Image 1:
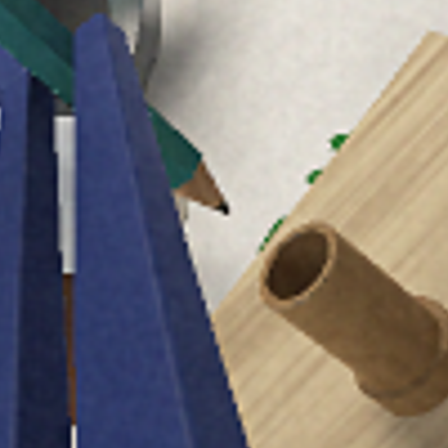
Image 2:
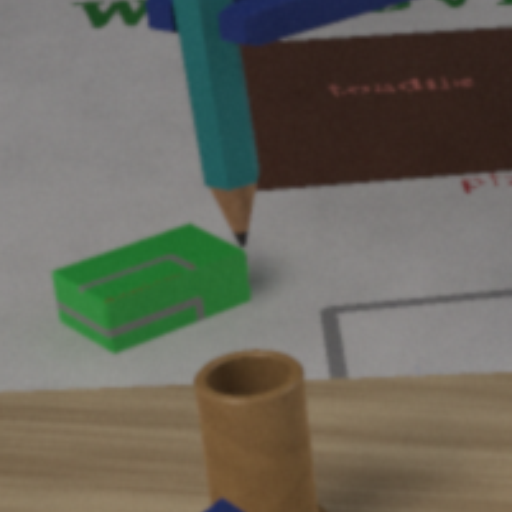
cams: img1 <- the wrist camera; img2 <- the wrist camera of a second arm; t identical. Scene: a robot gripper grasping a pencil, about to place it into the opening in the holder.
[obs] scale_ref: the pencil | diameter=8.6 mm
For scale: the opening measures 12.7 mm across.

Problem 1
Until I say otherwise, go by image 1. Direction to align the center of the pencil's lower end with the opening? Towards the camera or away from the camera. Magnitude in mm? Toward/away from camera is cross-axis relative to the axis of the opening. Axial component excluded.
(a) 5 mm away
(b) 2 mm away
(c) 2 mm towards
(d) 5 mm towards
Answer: a
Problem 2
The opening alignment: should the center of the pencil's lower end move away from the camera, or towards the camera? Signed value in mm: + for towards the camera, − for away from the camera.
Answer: -5
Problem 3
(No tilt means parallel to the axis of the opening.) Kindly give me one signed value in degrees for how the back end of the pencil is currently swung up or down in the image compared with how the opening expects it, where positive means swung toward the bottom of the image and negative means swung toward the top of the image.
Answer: -2°
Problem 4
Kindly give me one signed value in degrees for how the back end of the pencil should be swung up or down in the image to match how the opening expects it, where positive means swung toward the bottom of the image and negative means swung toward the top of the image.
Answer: +2°
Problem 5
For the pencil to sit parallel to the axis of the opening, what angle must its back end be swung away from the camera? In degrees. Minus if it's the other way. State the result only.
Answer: -1
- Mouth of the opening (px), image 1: (296, 264)
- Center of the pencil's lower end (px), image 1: (228, 212)
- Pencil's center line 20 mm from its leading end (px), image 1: (139, 132)
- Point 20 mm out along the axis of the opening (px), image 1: (214, 197)
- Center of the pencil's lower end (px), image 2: (243, 245)
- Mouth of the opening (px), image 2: (248, 374)
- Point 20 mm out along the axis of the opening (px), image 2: (234, 256)
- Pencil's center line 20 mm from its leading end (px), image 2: (222, 121)
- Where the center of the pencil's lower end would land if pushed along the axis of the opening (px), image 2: (256, 358)
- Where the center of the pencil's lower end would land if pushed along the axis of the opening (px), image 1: (309, 277)
